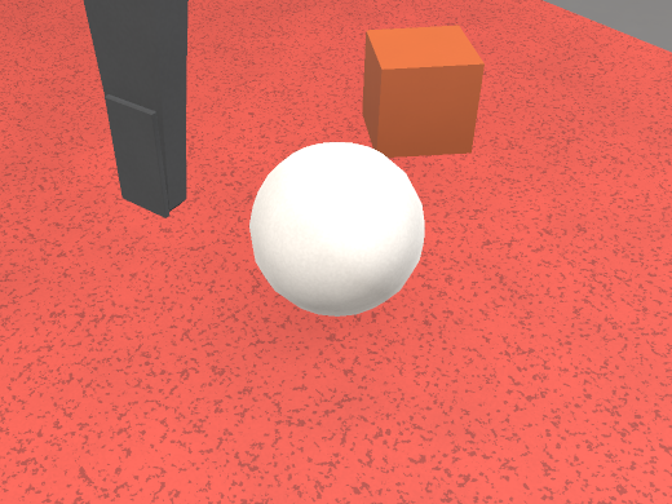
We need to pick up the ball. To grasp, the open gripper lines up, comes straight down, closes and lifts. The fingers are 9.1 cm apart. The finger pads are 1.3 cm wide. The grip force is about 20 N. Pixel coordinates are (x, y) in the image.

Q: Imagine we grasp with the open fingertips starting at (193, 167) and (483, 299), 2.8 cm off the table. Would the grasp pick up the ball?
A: Yes.
